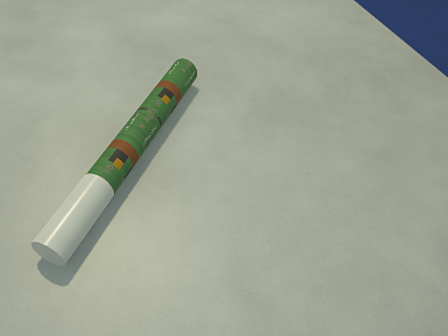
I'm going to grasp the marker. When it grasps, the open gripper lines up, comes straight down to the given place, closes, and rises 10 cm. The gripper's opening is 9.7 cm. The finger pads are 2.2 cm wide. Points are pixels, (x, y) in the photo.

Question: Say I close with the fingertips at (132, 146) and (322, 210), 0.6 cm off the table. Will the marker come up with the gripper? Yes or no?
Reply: No
